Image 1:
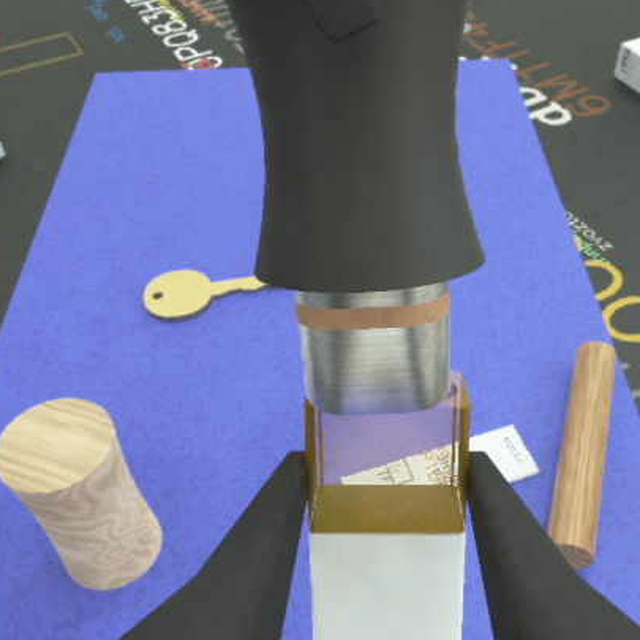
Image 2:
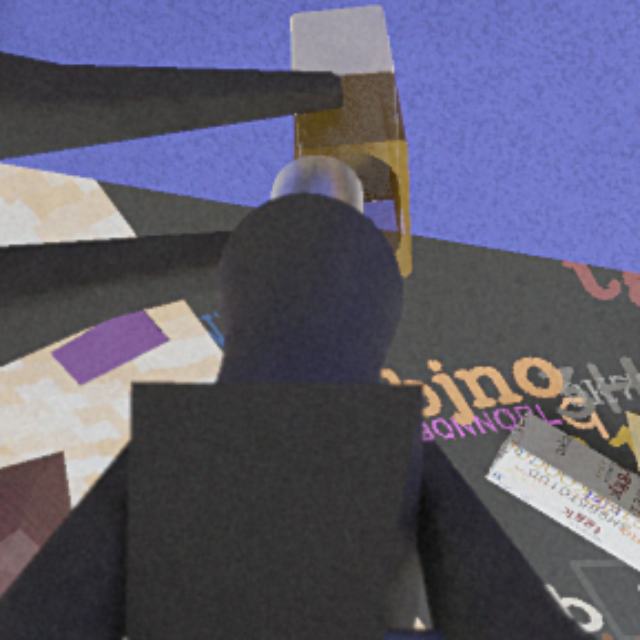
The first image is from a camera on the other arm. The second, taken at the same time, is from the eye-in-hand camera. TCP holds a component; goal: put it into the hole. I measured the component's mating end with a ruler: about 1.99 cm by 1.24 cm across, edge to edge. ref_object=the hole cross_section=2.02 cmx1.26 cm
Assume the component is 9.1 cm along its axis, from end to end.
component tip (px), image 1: (378, 394)
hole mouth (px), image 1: (387, 388)
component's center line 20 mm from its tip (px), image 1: (368, 251)
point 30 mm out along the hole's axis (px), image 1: (387, 172)
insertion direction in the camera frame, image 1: [0.00, 0.94, 0.34]
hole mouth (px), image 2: (355, 216)
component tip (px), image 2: (319, 216)
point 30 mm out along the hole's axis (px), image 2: (369, 364)
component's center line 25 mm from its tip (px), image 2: (306, 328)
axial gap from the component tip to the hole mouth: 1.0 mm
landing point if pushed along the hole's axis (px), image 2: (319, 212)
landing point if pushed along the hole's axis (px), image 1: (378, 400)
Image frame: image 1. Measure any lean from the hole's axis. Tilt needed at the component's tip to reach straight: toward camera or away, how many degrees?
Toward, 5°
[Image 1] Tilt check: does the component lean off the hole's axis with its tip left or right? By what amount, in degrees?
4° right
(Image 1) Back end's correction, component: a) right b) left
a
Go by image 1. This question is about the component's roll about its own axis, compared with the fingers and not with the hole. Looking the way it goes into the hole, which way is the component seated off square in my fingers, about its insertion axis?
Counterclockwise
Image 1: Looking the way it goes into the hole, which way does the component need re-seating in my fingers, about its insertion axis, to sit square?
Clockwise
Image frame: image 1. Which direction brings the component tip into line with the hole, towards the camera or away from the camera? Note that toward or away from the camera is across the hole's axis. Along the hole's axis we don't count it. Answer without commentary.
away
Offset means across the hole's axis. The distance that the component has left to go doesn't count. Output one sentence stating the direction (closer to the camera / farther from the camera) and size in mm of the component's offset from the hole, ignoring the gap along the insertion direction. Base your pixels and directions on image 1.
The component is 4.9 mm closer to the camera.
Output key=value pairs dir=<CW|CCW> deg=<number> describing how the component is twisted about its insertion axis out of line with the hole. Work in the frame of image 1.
dir=CW deg=2
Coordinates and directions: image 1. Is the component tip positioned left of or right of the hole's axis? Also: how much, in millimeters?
1.2 mm left
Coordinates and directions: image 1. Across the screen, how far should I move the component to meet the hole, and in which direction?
1.2 mm to the right
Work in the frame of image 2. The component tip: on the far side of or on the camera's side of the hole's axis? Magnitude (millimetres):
1.1 mm to the camera's side
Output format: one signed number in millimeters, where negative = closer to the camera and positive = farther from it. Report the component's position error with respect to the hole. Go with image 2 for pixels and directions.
-1.1
